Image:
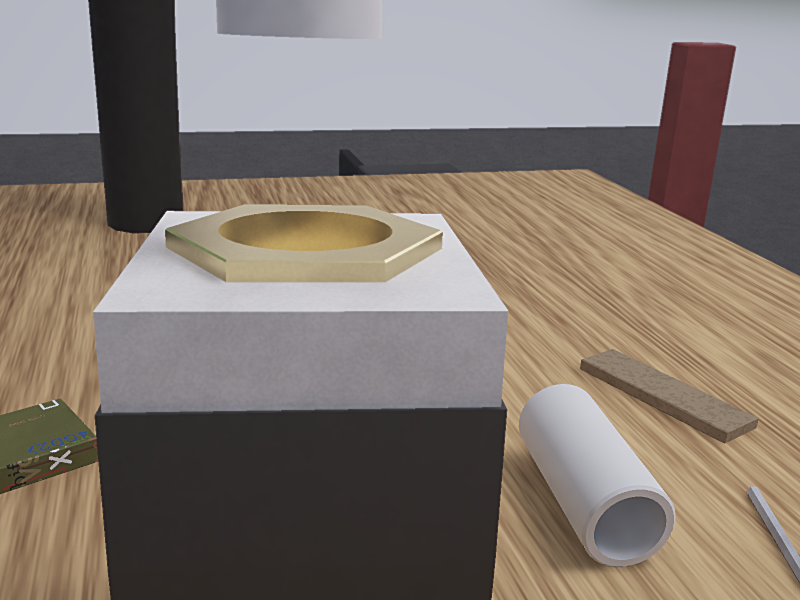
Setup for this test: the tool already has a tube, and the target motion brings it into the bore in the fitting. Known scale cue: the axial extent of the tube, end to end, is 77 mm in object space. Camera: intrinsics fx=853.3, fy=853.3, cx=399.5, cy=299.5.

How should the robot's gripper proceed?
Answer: It's lined up and straight, so push it straight in.
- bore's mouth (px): (306, 229)
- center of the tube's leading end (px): (300, 36)
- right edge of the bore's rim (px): (392, 229)
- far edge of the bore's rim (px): (306, 210)
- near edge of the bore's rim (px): (306, 251)
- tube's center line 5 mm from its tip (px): (300, 11)
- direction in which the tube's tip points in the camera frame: [-0.03, 0.95, 0.31]
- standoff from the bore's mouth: 43.2 mm
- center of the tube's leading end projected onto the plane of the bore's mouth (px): (300, 230)
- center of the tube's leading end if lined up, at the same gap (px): (306, 36)
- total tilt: 0°
